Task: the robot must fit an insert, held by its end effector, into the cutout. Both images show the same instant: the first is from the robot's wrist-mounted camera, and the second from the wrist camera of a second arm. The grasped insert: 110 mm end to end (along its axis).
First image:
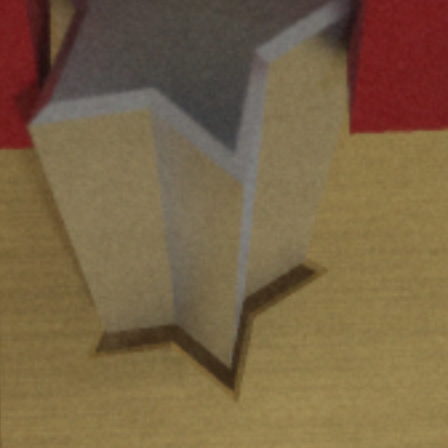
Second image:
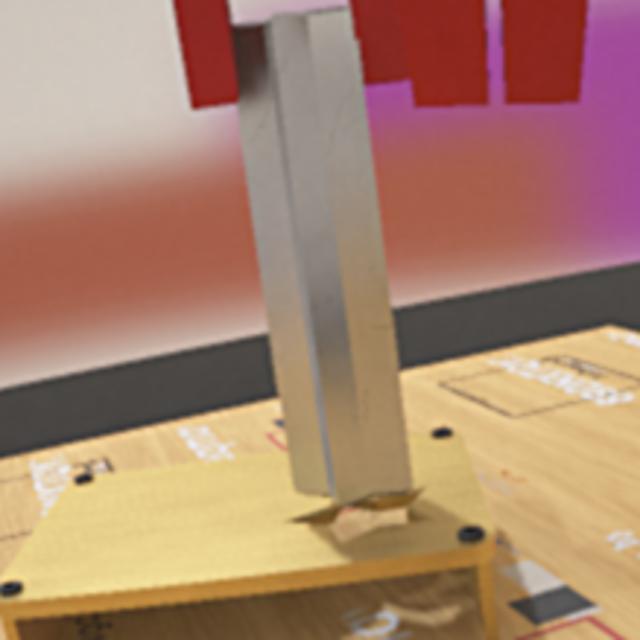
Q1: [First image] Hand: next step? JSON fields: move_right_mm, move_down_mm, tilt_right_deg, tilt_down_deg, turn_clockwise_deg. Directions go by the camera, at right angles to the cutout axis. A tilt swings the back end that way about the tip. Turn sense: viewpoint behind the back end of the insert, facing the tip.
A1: {"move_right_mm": -0.2, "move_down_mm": 0.1, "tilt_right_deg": 0, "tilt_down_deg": 0, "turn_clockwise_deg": 0}
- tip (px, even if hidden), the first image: x=193, y=267
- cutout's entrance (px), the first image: x=192, y=275
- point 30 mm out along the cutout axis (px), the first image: x=190, y=232
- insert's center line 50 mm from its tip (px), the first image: x=189, y=181
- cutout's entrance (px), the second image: x=364, y=511
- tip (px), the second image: x=359, y=488
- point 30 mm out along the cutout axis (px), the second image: x=346, y=390
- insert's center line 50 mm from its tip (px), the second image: x=330, y=280
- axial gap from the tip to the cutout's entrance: 0.006 m
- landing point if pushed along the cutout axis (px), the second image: x=363, y=511
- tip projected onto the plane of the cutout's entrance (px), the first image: x=194, y=274
